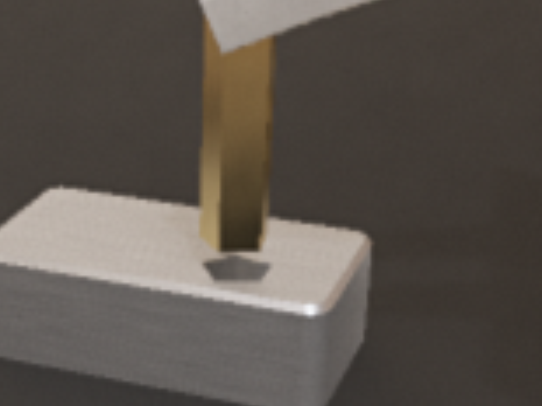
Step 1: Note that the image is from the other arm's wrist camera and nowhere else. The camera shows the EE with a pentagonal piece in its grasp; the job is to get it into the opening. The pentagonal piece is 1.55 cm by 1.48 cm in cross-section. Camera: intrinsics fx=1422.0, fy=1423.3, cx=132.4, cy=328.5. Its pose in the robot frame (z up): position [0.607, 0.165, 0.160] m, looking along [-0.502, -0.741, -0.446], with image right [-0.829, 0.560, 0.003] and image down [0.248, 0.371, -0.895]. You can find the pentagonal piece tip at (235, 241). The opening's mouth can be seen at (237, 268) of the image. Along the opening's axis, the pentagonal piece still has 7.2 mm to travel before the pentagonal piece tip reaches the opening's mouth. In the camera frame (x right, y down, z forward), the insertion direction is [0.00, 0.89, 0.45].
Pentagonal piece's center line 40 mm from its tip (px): (241, 69)
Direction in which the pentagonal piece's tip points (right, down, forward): [0.00, 0.89, 0.45]
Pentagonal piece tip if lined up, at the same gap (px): (238, 239)
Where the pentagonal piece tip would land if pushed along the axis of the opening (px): (233, 270)

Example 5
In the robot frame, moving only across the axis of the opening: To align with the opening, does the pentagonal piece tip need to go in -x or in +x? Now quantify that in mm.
-x, 1.4 mm

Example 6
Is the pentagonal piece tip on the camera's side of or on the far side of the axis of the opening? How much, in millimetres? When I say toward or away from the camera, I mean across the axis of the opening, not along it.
Camera's side, 1.4 mm

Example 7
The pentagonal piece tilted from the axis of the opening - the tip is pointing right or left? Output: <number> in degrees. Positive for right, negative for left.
0

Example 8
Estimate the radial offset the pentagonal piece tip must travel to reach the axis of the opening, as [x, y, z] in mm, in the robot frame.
[-1.4, -0.6, 0.0]

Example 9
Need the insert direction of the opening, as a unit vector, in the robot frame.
[0.00, 0.00, -1.00]

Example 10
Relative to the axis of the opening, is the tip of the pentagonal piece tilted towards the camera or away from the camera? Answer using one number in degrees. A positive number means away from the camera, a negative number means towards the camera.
0

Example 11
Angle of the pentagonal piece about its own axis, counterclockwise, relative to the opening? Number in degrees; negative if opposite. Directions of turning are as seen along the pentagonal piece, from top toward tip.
8
